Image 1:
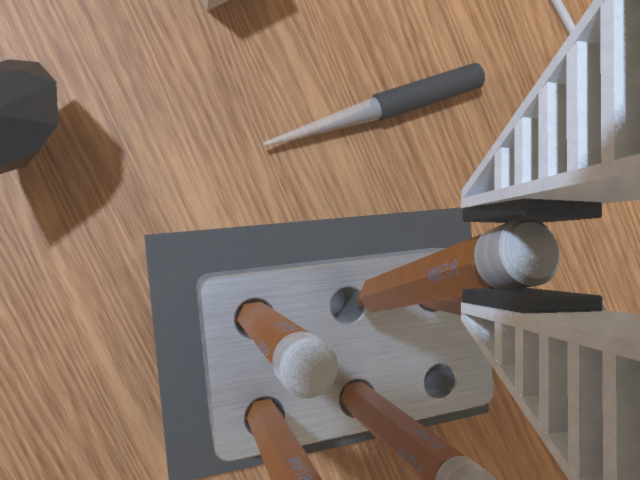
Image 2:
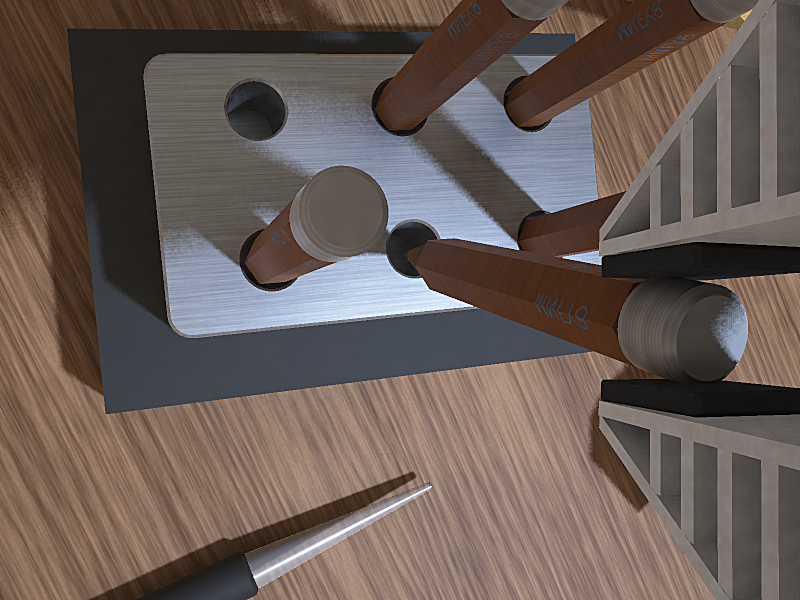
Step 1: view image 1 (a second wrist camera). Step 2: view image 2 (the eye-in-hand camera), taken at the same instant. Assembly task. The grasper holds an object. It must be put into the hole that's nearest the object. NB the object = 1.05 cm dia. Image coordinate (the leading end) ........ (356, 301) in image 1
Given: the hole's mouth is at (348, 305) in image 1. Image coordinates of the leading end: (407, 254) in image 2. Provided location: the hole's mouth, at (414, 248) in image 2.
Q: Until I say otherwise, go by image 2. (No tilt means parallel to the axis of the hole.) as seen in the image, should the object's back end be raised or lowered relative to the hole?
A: it should be raised.

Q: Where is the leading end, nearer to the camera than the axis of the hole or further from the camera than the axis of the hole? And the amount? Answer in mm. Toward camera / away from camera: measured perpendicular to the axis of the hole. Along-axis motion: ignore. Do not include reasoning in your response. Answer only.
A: Nearer, 2 mm

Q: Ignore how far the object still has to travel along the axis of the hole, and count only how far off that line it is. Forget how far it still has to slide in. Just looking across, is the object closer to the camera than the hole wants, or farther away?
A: closer

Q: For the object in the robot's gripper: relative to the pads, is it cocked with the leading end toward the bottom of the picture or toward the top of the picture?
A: Up

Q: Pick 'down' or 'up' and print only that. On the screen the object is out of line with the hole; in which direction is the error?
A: down

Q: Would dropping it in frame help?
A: No
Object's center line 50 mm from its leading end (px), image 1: (422, 282)
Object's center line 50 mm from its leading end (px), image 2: (520, 285)
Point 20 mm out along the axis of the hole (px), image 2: (447, 238)
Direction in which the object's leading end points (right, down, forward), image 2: [-0.32, -0.16, 0.93]
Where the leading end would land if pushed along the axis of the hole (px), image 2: (404, 254)
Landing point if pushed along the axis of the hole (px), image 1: (354, 300)

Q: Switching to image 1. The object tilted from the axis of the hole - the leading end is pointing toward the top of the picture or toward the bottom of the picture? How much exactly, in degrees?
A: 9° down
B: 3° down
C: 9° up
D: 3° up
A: A

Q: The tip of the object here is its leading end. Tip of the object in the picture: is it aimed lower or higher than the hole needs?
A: lower
